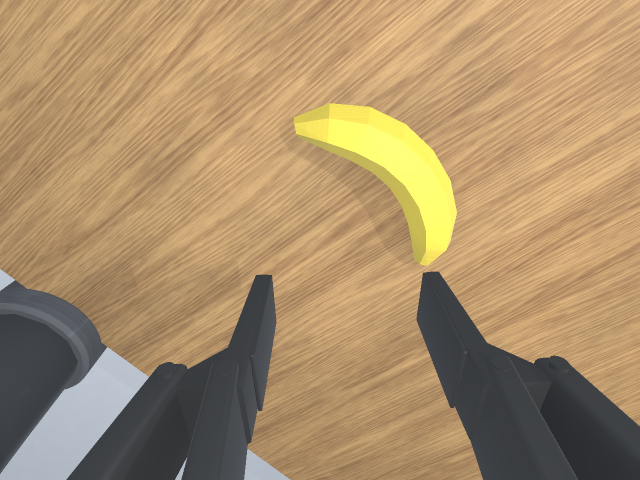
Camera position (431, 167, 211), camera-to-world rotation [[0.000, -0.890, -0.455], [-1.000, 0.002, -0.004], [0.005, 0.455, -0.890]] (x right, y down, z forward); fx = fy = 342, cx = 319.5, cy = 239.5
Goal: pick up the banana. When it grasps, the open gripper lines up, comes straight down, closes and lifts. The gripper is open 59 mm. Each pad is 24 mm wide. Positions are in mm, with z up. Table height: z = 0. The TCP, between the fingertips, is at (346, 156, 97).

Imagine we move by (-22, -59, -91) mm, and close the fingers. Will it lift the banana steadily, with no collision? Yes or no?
Yes
